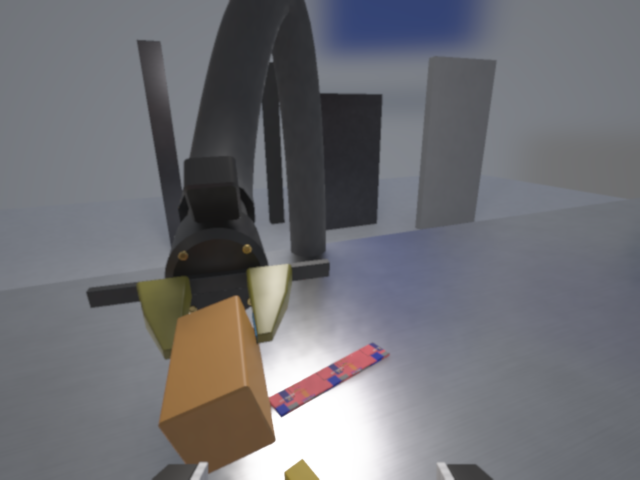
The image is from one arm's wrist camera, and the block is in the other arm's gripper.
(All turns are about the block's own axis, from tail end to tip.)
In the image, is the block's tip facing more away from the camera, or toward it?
Toward
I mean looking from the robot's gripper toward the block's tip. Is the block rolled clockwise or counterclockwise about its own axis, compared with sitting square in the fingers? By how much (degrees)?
Clockwise, 16°
